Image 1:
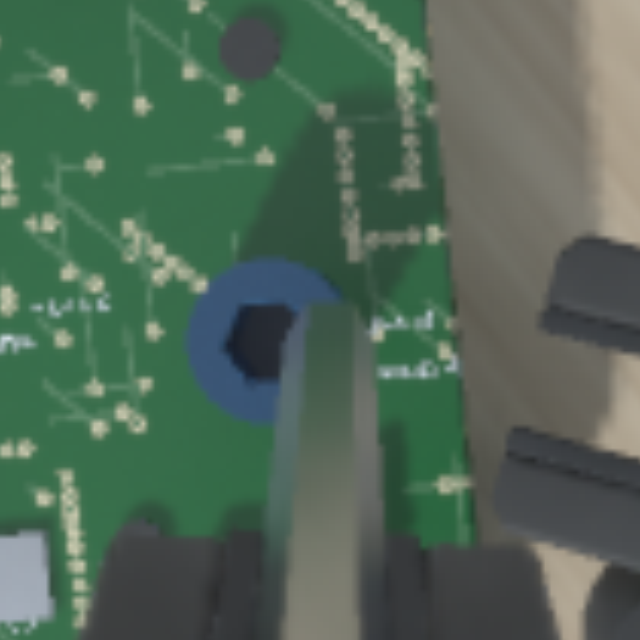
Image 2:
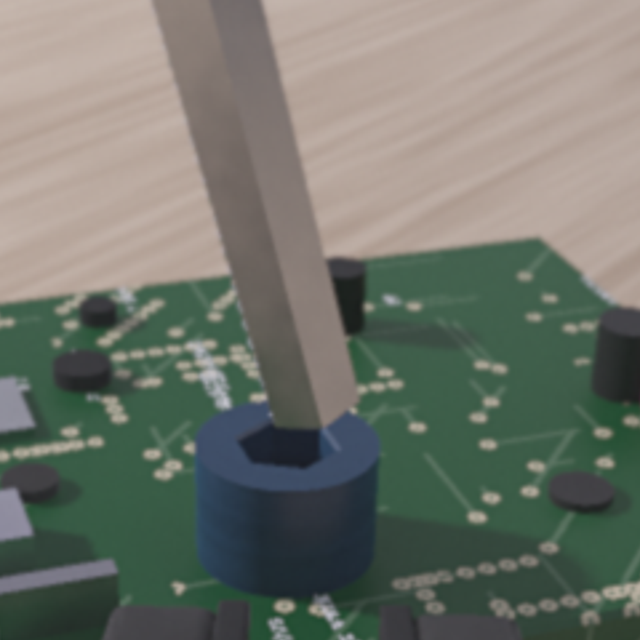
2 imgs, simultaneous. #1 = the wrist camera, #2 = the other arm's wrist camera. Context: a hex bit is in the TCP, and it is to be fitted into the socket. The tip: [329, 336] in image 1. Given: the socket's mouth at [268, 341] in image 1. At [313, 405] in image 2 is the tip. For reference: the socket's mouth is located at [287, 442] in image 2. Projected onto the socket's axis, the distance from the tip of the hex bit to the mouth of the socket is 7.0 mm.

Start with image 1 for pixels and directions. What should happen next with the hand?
Tilt the hex bit's tail end 4 degrees left and 15 degrees up in the image, pivoting on its tip. Twist it 8 degrees counterclockwise, as seen from its tail end. Move the hex bit 6.5 mm left and 0.6 mm down in the image. Then push it straight in.
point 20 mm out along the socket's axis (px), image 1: [242, 345]
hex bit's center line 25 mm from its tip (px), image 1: [327, 421]
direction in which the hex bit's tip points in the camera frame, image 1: [0.02, -0.35, 0.94]
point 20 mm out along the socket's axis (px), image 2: [290, 221]
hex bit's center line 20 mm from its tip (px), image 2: [254, 184]
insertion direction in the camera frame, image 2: [-0.02, 0.83, 0.55]
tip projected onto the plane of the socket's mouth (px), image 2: [311, 480]
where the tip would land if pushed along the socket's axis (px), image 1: [335, 335]
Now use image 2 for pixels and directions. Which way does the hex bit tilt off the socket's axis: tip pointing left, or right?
right
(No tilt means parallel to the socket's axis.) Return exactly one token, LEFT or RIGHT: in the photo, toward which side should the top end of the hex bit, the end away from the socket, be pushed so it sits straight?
RIGHT
